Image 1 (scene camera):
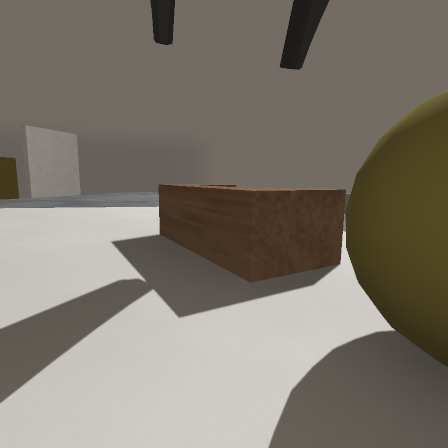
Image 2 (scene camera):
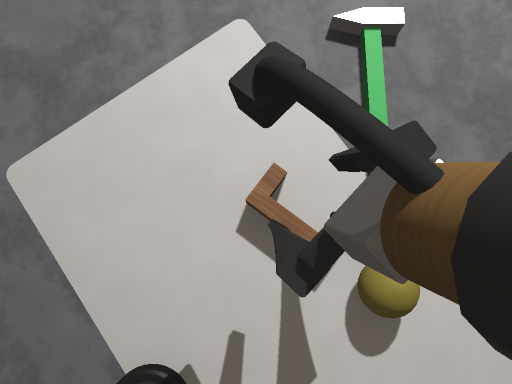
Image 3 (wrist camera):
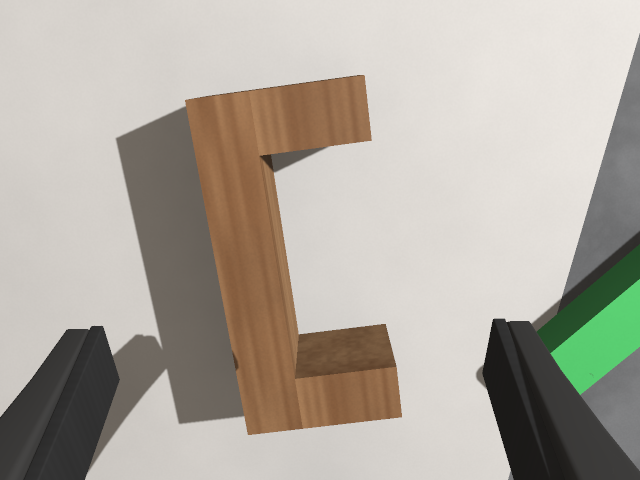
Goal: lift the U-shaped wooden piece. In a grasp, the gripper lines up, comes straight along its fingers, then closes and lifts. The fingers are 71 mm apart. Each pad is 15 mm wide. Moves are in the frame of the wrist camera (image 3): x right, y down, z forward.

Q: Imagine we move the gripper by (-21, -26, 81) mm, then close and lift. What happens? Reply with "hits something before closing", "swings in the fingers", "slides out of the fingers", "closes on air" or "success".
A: success
